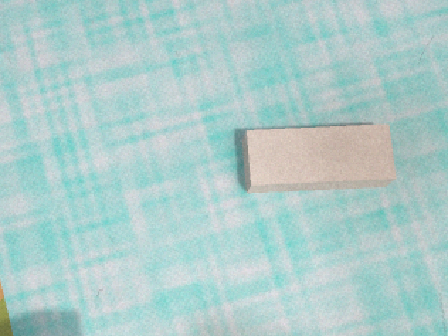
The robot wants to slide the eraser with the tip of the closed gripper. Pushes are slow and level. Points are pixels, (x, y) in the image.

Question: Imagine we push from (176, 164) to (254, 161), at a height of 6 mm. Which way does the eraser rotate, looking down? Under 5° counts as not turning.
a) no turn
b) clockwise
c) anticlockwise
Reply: a
